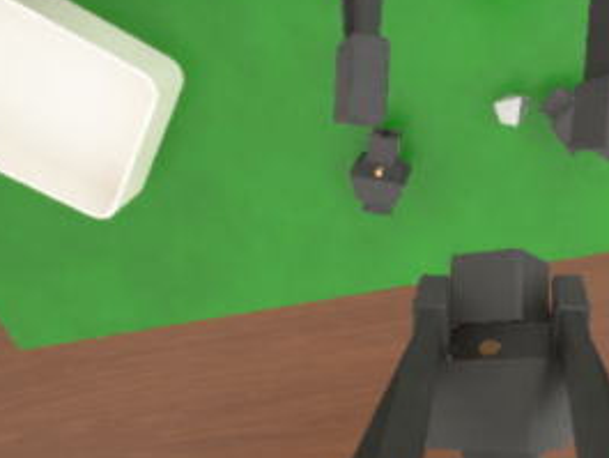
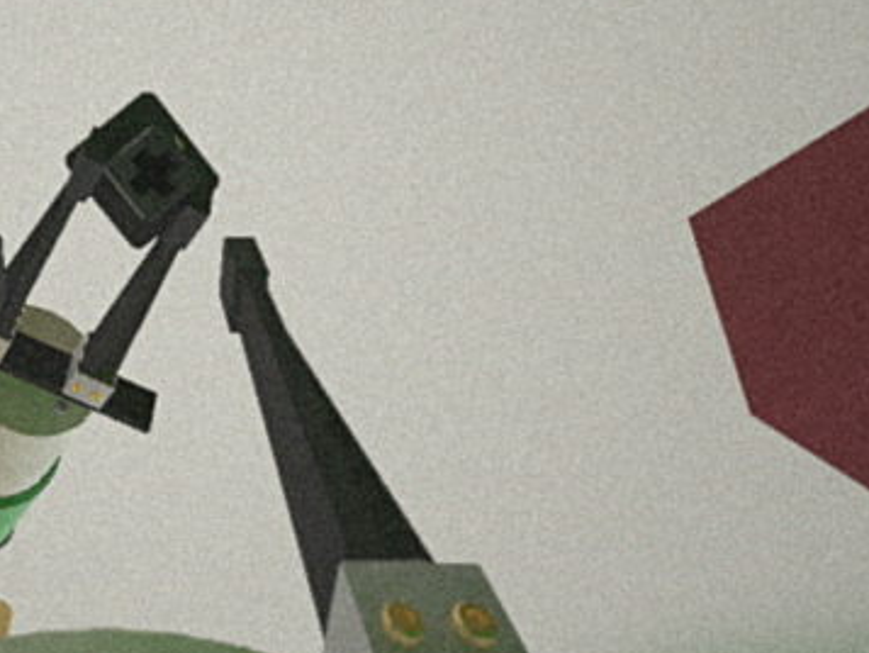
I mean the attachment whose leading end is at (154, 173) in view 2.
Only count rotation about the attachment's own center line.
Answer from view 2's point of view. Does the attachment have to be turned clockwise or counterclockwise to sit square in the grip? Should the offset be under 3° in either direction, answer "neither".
Counterclockwise
